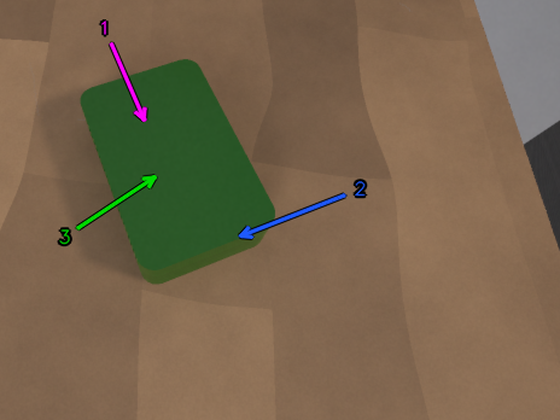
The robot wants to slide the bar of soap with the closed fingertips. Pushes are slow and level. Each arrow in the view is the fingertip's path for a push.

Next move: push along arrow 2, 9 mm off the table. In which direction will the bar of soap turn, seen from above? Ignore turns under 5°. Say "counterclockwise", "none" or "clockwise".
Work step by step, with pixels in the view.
The push goes from (344, 195) to (240, 235).
In the view, it goes mostly left.
The center of mass is at (171, 166).
The push's line passes below the center of mass.
Pushing left, below the center of mass, turns it clockwise.
Answer: clockwise
